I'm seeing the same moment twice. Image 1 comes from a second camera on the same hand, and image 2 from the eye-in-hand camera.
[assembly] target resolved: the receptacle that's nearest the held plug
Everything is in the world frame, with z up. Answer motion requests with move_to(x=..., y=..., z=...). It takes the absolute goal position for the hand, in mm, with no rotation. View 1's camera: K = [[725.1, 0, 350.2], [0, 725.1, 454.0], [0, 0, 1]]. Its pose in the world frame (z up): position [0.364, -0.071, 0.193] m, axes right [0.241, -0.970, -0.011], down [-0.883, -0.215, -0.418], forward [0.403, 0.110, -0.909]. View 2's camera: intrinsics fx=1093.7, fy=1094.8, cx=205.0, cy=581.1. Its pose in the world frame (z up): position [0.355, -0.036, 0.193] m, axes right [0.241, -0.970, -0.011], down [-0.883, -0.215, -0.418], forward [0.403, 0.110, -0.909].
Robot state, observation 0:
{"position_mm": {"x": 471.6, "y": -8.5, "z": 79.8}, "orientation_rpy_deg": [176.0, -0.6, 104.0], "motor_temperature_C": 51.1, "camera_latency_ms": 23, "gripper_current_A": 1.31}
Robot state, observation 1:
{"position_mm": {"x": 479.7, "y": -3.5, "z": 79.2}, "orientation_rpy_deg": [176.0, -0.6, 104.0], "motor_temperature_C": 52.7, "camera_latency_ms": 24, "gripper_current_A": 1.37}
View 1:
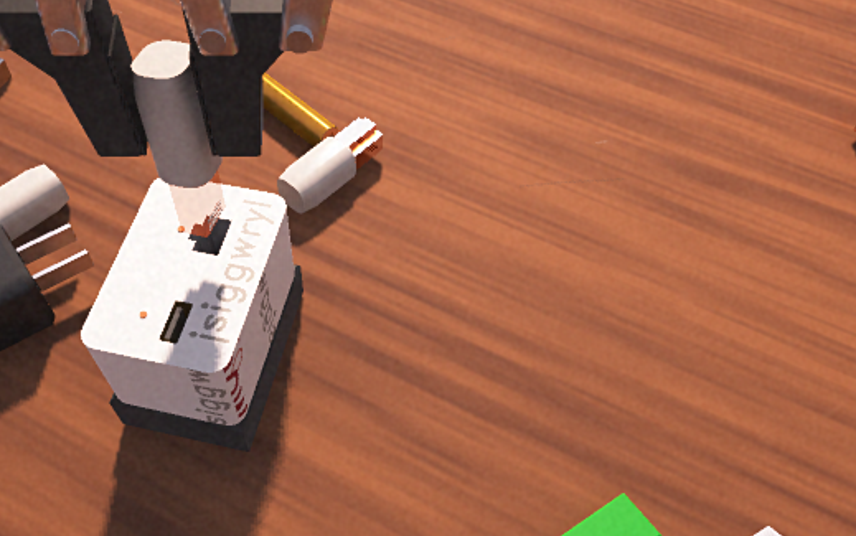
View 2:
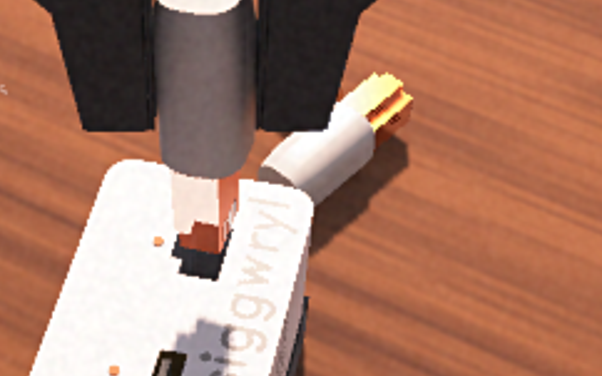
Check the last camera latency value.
24 ms

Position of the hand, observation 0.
{"x": 471.6, "y": -8.5, "z": 79.8}
